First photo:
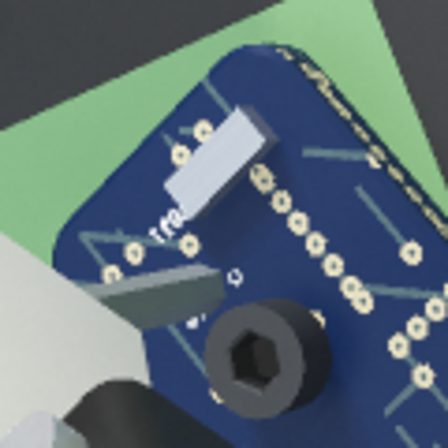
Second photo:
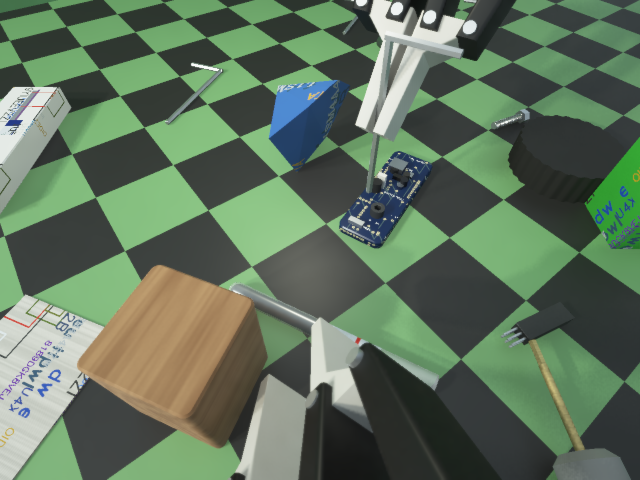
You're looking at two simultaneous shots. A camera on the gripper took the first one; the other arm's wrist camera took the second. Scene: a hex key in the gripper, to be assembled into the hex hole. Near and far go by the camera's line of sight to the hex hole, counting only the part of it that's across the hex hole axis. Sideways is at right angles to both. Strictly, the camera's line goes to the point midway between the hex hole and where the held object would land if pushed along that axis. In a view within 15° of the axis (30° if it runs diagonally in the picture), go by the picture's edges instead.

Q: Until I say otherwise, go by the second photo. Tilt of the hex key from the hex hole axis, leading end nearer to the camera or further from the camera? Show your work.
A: If it were straight, the hex key would be seen about 46° from end-on
It's seen about 47° from end-on
Its rear end leans 47 - 46 = 1° further from the camera, so its leading end points nearer to the camera
So: Nearer
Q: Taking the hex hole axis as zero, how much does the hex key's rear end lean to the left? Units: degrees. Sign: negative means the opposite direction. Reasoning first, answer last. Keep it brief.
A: Leading end at (368, 191)
50 mm back along its center line: (381, 100)
If it were straight, that would be at (383, 102)
The difference has a component of 2.2 px to the left
At about 2.5 px/mm, that's 2.2 / 2.5 = 0.9 mm
Its rear end leans asin(0.9 / 50) = 1° that way, so its leading end points to the right
So: 1
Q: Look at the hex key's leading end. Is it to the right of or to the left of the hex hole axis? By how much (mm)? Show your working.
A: Leading end at (368, 191), hex hole at (377, 207)
Gap along the axis ≈ 11.5 mm
Pushed straight in, it lands at (366, 206)
Its miss has a component of 11.6 px to the left
Scale that way ≈ 1.9 px/mm
Offset = 11.6 / 1.9 = 6.1 mm
So: Left, 6.1 mm
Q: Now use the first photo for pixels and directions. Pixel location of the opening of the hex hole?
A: (253, 361)
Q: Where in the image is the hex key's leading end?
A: (205, 288)
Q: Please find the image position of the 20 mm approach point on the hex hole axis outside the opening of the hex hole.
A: (120, 397)
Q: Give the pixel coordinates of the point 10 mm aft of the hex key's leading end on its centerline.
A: (141, 303)
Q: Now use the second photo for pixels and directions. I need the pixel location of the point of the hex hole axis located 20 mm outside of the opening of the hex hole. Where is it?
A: (383, 179)
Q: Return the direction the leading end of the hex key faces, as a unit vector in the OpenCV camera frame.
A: [0.00, 0.64, 0.77]
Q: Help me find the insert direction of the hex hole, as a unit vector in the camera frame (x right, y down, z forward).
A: [-0.01, 0.61, 0.79]
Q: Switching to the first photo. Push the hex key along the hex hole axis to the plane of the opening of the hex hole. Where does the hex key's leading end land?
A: (277, 274)
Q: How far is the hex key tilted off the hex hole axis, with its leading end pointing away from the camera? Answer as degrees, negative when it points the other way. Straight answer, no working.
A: 2
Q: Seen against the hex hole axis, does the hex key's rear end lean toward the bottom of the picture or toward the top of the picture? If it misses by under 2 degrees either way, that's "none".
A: none
